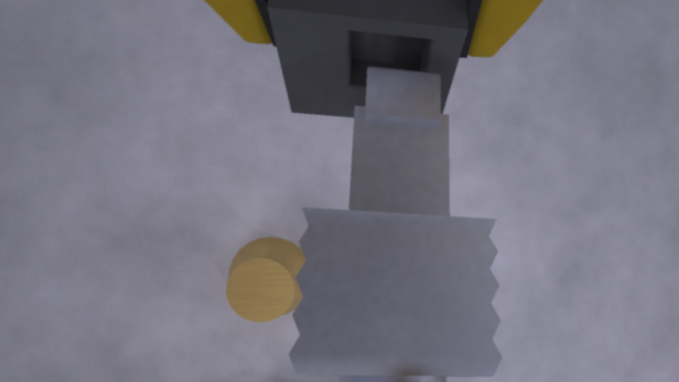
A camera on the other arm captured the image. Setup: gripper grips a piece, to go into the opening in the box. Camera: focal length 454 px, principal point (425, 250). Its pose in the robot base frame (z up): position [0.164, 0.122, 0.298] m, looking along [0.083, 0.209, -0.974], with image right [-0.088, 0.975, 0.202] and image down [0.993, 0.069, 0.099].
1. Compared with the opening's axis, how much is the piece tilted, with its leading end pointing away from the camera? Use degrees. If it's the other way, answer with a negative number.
-2
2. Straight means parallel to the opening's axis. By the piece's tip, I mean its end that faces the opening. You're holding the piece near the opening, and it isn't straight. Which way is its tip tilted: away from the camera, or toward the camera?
toward
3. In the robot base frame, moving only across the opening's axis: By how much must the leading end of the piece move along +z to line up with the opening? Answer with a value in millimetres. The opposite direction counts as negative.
0.2
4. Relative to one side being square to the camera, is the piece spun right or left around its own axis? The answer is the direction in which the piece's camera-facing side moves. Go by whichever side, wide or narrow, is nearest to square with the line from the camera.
Right
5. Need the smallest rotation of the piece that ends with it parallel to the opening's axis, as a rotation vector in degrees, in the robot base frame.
[0, -2, 0]
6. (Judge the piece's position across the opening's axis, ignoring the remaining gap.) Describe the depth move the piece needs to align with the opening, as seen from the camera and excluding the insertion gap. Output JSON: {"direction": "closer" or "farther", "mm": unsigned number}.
{"direction": "closer", "mm": 0.6}
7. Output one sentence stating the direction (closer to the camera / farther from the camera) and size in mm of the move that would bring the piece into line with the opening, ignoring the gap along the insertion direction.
Move it 0.6 mm closer to the camera.
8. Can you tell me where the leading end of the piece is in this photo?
(400, 90)
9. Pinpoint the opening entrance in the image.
(387, 65)
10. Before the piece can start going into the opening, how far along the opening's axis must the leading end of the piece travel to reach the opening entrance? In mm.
6.3 mm
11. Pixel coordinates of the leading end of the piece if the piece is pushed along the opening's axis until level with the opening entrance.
(401, 68)
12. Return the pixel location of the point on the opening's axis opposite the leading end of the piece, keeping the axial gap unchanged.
(386, 88)
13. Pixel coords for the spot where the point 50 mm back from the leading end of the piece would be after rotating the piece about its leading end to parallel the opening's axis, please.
(396, 307)
